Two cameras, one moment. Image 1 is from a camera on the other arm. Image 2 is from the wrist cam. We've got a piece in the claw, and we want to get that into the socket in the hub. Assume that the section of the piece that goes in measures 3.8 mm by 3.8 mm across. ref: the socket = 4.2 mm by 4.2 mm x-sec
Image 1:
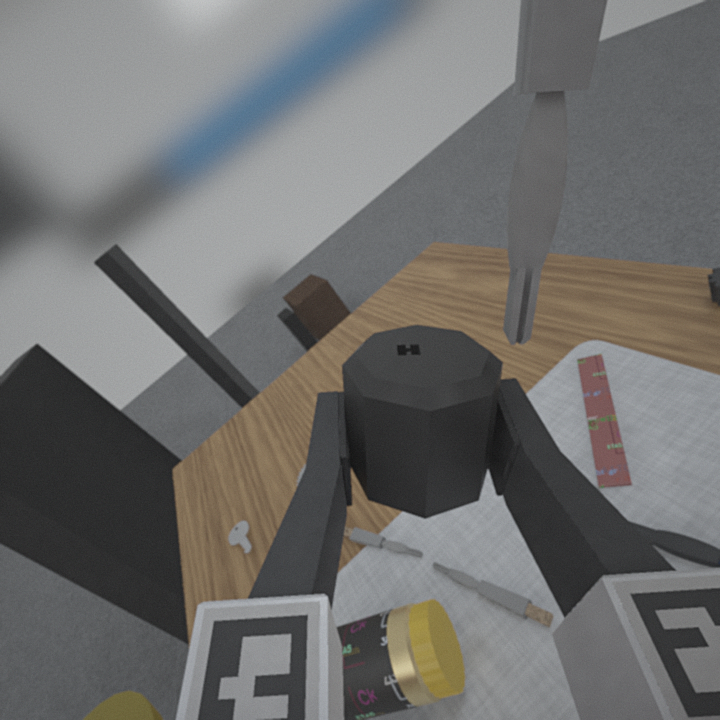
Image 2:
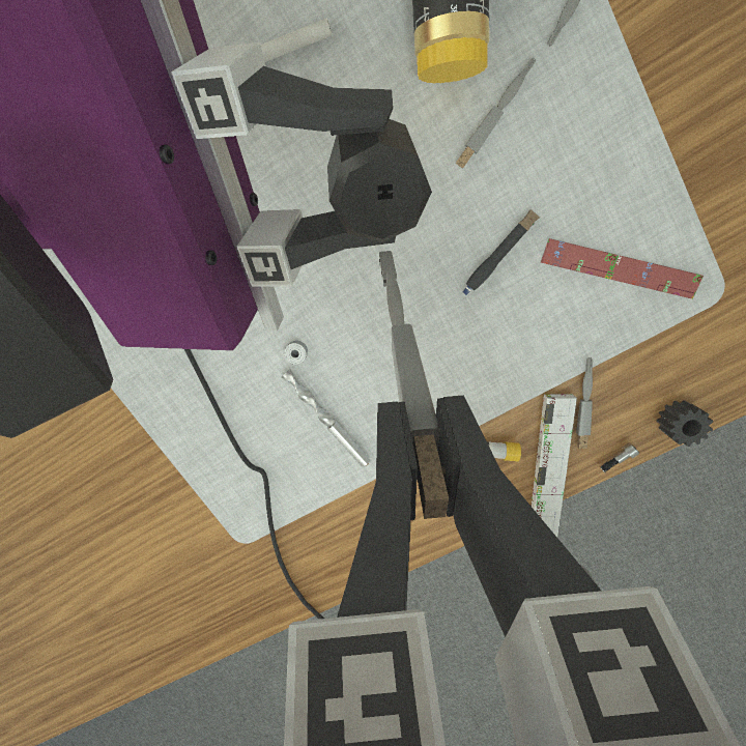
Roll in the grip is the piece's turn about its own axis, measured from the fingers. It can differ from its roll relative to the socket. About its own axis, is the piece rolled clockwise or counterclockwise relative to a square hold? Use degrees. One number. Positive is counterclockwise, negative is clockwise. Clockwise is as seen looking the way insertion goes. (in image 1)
0
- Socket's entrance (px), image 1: (408, 349)
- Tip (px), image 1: (515, 341)
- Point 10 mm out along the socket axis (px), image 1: (409, 299)
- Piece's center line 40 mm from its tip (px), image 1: (551, 80)
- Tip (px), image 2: (384, 254)
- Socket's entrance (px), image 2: (385, 192)
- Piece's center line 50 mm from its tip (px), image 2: (408, 370)
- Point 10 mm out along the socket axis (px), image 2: (389, 209)
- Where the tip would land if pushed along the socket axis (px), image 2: (384, 251)
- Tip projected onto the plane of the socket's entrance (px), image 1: (514, 349)
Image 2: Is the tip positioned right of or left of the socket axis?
Left
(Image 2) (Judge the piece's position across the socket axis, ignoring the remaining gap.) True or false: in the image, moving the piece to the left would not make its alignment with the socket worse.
False
